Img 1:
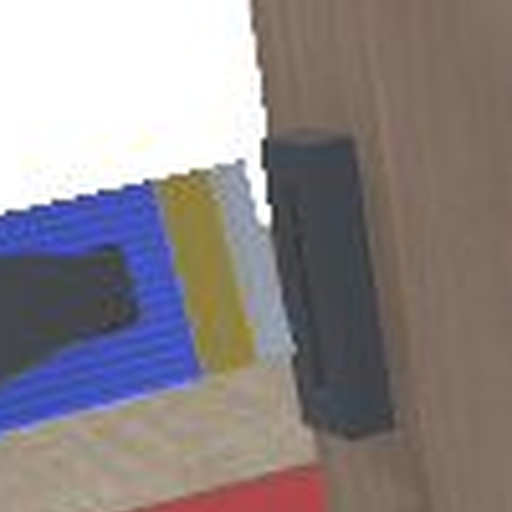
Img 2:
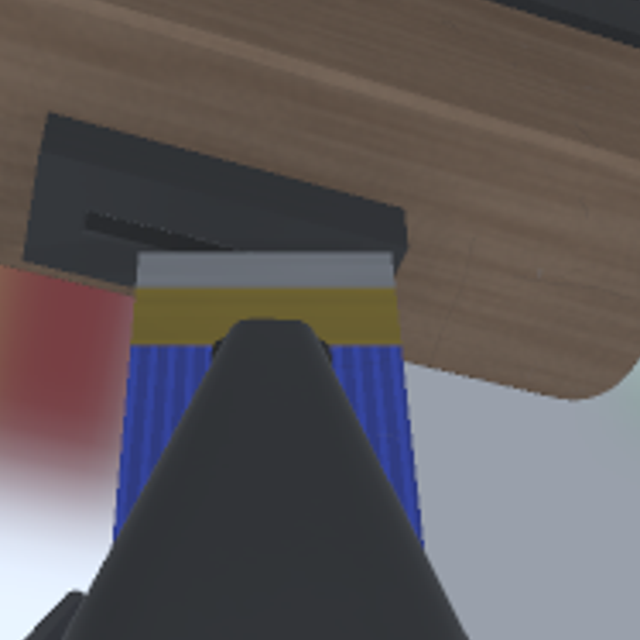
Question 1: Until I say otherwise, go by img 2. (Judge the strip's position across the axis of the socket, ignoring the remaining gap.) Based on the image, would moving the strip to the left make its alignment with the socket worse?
No
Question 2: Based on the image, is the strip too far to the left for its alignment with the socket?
No
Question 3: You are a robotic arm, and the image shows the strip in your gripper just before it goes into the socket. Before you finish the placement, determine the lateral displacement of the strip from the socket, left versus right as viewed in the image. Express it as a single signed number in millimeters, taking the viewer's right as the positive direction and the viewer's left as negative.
+4 mm
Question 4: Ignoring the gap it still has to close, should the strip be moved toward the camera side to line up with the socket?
No
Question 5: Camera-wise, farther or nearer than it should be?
Nearer
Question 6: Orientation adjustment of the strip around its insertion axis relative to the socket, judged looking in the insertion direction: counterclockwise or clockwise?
clockwise
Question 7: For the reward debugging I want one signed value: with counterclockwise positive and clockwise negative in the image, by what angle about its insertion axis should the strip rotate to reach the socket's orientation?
-16°
